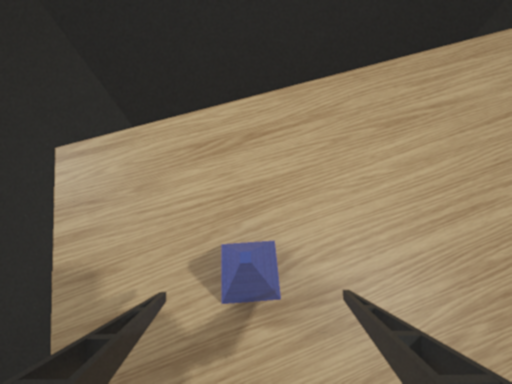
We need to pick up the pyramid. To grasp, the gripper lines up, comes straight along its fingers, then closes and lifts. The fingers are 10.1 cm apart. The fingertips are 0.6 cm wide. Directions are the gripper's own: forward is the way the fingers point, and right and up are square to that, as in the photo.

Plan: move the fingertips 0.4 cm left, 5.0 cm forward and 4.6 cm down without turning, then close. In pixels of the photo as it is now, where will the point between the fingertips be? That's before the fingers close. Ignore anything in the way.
(250, 323)

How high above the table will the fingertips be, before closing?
2.0 cm

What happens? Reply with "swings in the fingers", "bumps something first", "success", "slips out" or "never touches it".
never touches it
